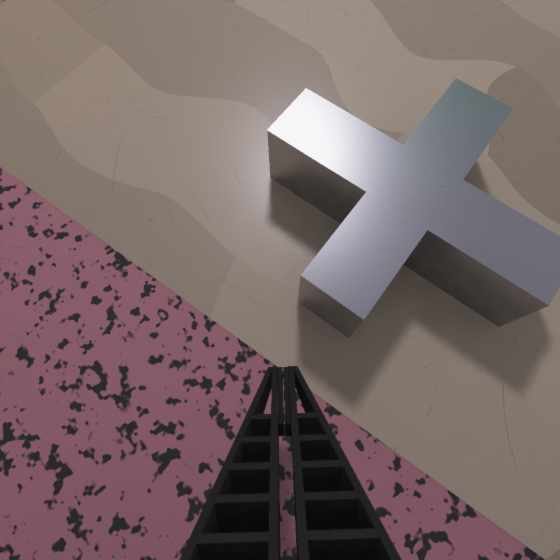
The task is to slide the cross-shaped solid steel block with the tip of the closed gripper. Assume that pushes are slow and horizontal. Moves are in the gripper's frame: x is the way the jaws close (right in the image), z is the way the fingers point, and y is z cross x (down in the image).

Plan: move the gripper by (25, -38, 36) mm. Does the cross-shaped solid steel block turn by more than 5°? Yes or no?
Yes

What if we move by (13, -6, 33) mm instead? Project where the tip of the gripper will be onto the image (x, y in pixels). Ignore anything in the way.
(314, 305)

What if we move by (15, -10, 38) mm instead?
(317, 289)

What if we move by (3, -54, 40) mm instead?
(285, 175)

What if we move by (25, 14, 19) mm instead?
(351, 371)
